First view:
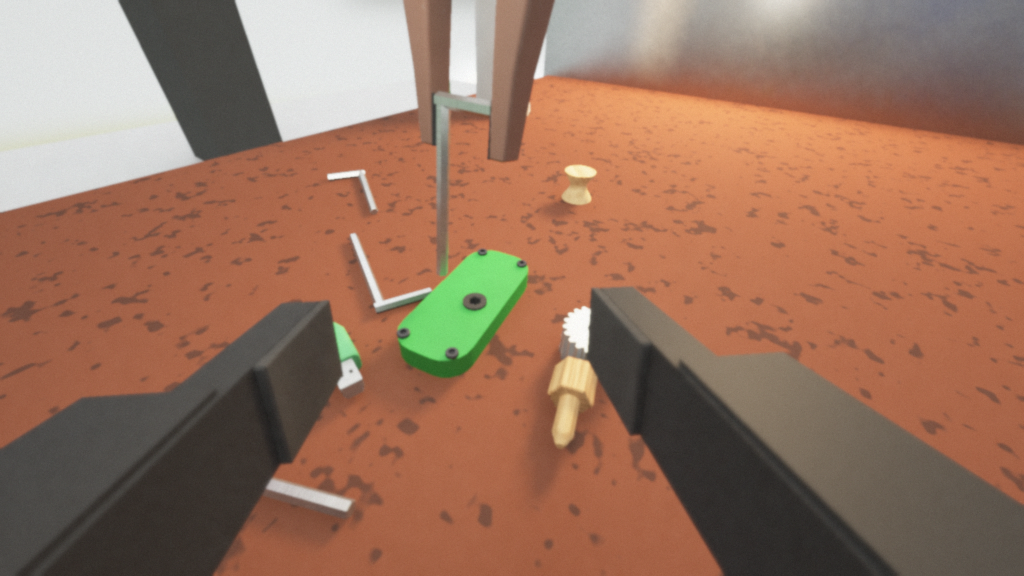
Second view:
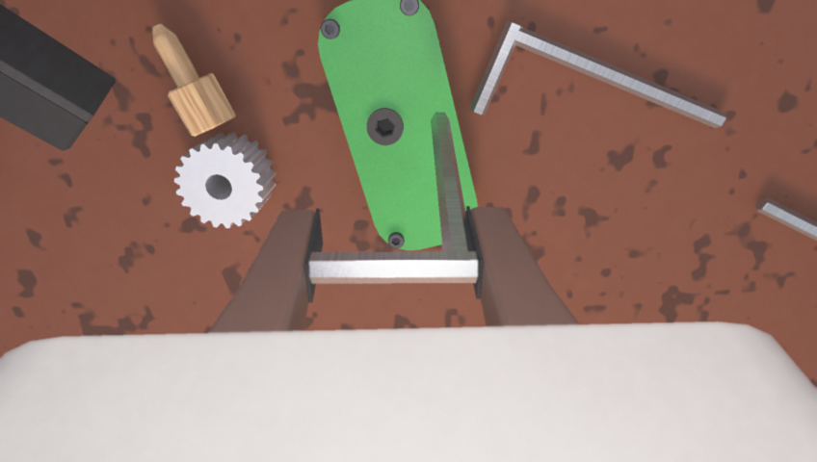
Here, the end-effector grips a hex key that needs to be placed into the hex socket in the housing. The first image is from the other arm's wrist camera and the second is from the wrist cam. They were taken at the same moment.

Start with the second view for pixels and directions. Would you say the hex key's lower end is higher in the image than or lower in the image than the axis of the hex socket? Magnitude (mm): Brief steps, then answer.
Tip at [439, 119], hex socket at [384, 127]
Gap along the axis ≈ 9.0 mm
Pushed straight in, it lands at [439, 113]
Its miss has a component of 14.4 px toward the top of the picture
Scale that way ≈ 3.32 px/mm
Offset = 14.4 / 3.32 = 4.3 mm
=> 4.3 mm higher
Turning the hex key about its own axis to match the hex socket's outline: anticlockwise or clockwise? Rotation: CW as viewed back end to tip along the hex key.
anticlockwise
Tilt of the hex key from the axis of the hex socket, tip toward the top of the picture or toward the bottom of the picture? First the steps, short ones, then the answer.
Tip at [439, 119]
50 mm back along its center line: [451, 205]
If it were straight, that would be at [443, 172]
The difference has a component of 34.0 px toward the bottom of the picture
At about 4.73 px/mm, that's 34.0 / 4.73 = 7.2 mm
Its back end leans asin(7.2 / 50) = 8° that way, so its tip points toward the top of the picture
=> up
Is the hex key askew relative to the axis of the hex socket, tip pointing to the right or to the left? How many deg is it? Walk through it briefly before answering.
Tip at [439, 119]
50 mm back along its center line: [451, 205]
If it were straight, that would be at [443, 172]
The difference has a component of 9.2 px to the right
At about 5.0 px/mm, that's 9.2 / 5.0 = 1.8 mm
Its back end leans asin(1.8 / 50) = 2° that way, so its tip points to the left
=> 2° left
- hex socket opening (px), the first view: [474, 300]
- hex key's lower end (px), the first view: [442, 273]
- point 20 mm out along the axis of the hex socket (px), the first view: [473, 264]
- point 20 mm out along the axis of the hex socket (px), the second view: [378, 143]
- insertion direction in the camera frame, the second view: [0.04, -0.40, 0.92]
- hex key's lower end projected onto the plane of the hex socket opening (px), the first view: [443, 289]
